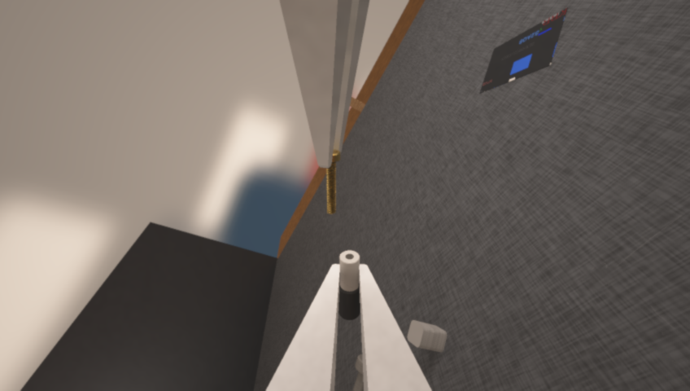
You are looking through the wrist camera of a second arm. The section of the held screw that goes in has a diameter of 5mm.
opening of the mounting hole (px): [349, 256]
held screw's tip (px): [331, 212]
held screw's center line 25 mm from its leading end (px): [331, 169]
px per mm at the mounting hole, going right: 1.7
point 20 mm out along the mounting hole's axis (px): [349, 228]
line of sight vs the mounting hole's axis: 49°
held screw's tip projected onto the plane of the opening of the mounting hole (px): [332, 253]

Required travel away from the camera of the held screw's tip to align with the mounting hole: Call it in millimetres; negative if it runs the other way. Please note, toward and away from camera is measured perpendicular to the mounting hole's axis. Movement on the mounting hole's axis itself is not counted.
-3

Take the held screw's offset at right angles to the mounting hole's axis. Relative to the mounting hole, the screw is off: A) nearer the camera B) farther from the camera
B

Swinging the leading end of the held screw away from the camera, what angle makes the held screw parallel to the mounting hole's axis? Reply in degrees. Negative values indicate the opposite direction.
+2
